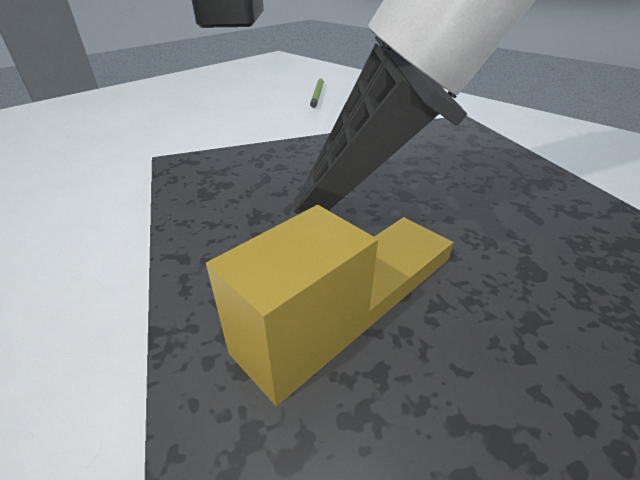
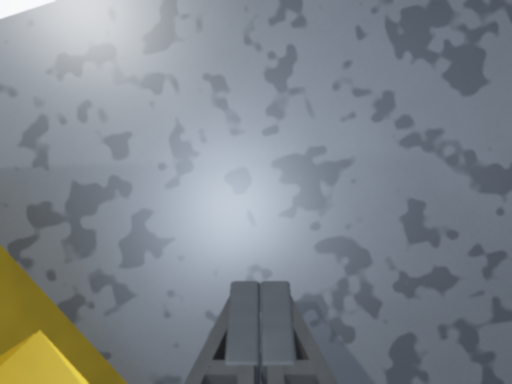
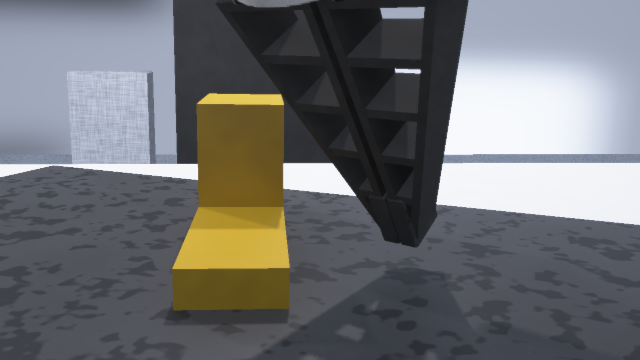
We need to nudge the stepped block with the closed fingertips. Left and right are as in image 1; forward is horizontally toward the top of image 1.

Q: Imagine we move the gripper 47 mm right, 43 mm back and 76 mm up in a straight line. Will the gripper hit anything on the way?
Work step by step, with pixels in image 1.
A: Path of the gripper's tip: [305, 211] to [405, 123]
Height above the table: 14 mm to 90 mm
Nothing is in the way.
Answer: No
